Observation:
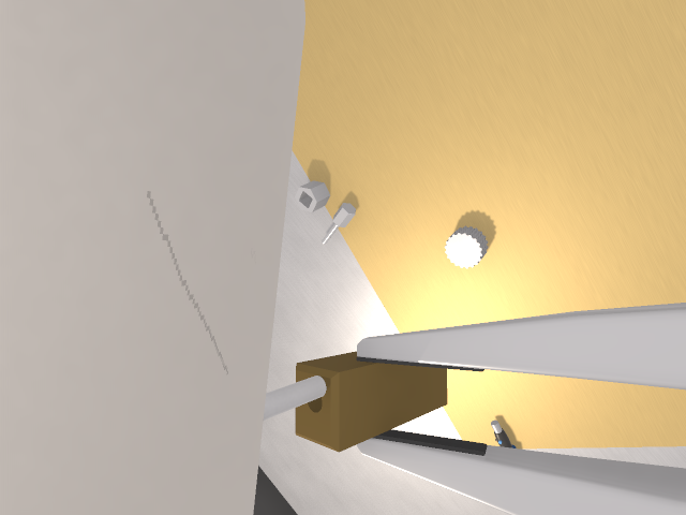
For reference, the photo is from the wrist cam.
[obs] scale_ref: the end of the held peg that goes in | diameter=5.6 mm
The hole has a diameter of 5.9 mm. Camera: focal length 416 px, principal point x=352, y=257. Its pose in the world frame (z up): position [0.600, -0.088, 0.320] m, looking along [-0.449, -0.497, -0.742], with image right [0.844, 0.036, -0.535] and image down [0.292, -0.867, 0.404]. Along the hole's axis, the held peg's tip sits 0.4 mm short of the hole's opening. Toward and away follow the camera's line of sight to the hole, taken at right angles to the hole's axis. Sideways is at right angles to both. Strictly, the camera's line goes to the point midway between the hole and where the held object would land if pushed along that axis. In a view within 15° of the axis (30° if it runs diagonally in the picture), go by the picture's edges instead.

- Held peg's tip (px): x=319, y=385
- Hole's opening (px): x=314, y=401
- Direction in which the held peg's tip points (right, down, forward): [0.63, -0.02, 0.78]
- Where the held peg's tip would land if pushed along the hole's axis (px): x=320, y=385
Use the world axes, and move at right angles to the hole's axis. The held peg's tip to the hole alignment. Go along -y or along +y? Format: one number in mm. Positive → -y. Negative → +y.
4.7
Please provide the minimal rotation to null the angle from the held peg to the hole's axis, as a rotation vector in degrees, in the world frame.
[-2, -4, 1]
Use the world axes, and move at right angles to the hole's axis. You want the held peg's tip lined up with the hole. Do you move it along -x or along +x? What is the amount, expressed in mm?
-x, 0.6 mm
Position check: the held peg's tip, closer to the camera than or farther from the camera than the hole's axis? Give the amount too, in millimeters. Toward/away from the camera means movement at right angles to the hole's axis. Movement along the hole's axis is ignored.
Closer, 3.7 mm
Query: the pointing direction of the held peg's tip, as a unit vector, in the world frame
[0.17, -0.35, -0.92]
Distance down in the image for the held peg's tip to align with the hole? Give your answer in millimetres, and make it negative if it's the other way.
3.4
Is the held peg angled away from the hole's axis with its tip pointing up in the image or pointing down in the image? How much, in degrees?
Up, 4°
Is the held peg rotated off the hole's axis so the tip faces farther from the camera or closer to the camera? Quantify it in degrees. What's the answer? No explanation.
Farther, 2°
